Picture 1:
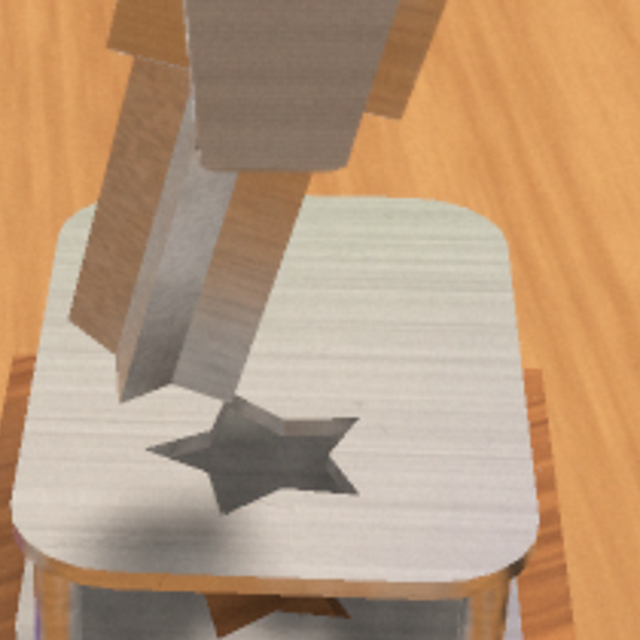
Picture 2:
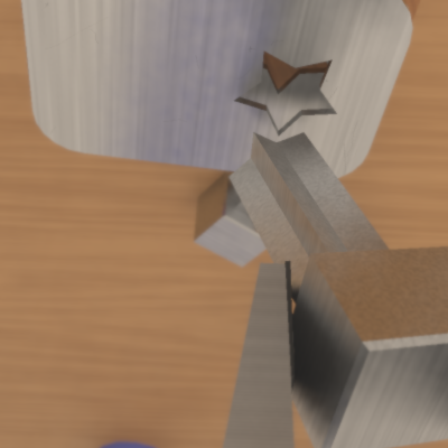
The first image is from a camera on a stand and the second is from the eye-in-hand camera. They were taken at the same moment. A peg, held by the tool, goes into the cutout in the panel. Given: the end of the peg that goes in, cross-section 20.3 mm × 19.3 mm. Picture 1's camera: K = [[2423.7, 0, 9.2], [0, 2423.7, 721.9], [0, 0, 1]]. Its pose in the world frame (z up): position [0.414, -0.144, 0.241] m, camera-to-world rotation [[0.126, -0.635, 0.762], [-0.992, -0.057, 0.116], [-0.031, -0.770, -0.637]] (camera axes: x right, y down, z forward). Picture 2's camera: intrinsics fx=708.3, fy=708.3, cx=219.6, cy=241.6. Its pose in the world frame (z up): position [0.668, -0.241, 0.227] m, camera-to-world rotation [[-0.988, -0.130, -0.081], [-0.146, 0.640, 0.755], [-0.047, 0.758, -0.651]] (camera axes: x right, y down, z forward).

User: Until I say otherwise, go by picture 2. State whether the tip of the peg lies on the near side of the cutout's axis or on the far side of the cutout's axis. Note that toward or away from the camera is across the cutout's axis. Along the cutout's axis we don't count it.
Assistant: Far side

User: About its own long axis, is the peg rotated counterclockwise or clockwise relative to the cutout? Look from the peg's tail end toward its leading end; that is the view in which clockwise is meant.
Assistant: Clockwise

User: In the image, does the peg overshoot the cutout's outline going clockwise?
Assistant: Yes.

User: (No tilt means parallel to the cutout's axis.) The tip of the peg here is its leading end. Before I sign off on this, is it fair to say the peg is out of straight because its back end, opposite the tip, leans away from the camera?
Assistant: No

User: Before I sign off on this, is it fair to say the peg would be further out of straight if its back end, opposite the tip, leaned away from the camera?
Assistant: No

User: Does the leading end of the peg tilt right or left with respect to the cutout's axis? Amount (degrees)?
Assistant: Left, 19 deg

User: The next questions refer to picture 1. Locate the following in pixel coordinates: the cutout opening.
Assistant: [262, 452]

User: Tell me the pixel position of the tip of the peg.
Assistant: [160, 349]

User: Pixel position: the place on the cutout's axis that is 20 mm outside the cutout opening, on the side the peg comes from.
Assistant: [269, 294]

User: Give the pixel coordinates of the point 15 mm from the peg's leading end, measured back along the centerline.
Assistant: [188, 255]

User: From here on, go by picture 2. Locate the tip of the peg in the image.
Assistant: [269, 161]

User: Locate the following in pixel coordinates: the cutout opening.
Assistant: [288, 93]

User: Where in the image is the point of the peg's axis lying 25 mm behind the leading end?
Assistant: [308, 223]

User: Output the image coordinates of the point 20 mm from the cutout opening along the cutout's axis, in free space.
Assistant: [290, 150]

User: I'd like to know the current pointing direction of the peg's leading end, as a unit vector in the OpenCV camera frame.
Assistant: [-0.27, -0.61, 0.75]

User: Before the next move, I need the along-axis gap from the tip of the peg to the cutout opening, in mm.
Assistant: 11.4 mm

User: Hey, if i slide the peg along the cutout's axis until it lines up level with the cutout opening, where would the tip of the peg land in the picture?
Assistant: [269, 130]

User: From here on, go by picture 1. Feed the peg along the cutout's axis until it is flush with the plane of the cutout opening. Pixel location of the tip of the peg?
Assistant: [159, 437]

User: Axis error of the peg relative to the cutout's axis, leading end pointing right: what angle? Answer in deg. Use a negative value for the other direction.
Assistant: -12

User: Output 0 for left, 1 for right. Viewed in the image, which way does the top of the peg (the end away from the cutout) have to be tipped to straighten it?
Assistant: 0
